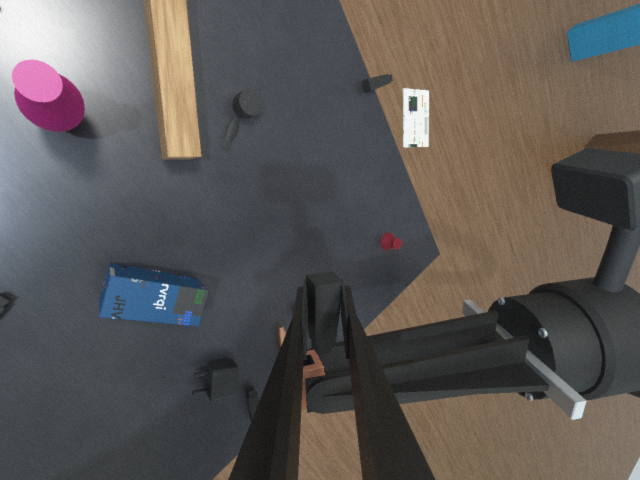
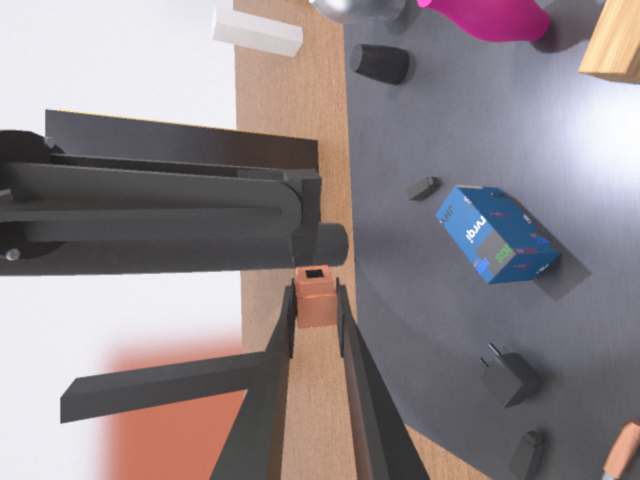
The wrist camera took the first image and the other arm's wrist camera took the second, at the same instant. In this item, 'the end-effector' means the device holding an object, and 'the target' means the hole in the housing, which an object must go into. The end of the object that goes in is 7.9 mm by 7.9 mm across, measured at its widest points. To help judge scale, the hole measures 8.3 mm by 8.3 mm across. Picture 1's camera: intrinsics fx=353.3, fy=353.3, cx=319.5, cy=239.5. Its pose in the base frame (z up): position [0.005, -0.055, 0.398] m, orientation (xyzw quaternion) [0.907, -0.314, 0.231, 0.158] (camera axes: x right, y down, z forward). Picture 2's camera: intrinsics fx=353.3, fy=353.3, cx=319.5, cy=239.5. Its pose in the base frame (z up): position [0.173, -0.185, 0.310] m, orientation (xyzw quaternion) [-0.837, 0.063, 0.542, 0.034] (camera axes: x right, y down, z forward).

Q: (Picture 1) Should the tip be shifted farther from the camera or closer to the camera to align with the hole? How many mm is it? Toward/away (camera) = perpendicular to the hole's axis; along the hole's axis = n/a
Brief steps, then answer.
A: Picture 1: tip at [321, 349], hole at [305, 360]
Picture 2: tip at [301, 261], hole at [314, 273]
Let g be the gap along the axis, d the offset away from picture 1's camera, and s the offset to the right in picture 1
s ≈ 8.5 mm
In picture 1 it looks 5.1 mm out along the axis: 0.78 g + 0.63 d - 0.02 s = 5.1
In picture 2 it looks -5.6 mm across the axis (right is positive): 0.99 d - 0.15 s = -5.6
Solving: g = 10.3 mm, d = -4.4 mm
Final answer: 4.4 mm farther
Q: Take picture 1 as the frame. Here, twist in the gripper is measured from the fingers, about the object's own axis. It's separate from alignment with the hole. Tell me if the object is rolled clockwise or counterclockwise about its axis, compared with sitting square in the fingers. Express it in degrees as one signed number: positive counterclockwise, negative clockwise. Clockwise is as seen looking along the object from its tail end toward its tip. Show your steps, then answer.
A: Across its tip, its midline runs from [314, 350] to [328, 347]
Square in the fingers, that would run from [313, 349] to [329, 349]
So it's rolled about 22° counterclockwise
Final answer: 22
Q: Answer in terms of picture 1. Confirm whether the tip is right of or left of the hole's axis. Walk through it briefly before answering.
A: Tip at [321, 349], hole at [305, 360]
Gap along the axis ≈ 10.4 mm
Pushed straight in, it lands at [321, 365]
Its miss has a component of 16.2 px right
Scale that way ≈ 1.9 px/mm
Offset = 16.2 / 1.9 = 8.5 mm
Final answer: right
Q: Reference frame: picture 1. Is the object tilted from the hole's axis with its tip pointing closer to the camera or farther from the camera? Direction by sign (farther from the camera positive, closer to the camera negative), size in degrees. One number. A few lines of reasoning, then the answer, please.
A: If it were straight, the object would be seen about 53° from end-on
It's seen about 55° from end-on
Its tail end leans 55 - 53 = 2° farther from the camera, so its tip points closer to the camera
Final answer: -2
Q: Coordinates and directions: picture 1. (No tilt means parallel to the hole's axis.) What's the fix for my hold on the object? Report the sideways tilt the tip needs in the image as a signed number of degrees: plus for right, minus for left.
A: 3°
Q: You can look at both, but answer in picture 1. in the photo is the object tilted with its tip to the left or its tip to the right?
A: left
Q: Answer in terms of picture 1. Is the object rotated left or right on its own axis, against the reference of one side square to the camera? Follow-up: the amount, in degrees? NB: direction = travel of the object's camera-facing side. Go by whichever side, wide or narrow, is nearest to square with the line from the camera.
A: 24 deg right
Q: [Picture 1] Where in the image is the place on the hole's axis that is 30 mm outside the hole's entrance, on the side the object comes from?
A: [304, 311]
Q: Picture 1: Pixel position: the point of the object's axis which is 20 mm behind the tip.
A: [323, 314]
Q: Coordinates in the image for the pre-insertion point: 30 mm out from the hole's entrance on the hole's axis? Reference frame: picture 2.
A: [313, 213]
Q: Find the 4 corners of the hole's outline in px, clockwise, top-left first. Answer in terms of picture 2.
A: [304, 270], [321, 268], [324, 277], [306, 278]
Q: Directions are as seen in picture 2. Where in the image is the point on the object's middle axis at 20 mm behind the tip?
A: [301, 219]
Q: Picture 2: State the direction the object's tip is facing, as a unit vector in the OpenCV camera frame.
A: [-0.03, 0.90, 0.44]
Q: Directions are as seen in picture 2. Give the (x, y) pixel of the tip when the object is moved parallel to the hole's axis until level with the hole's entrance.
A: [302, 282]
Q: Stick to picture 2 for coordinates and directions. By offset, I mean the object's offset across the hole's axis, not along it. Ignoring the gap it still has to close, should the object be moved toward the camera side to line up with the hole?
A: No
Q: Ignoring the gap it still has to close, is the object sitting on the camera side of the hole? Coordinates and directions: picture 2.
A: Yes
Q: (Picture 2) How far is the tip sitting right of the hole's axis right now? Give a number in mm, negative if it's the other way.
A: -5.8
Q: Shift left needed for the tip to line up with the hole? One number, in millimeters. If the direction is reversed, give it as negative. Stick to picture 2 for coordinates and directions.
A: -5.8
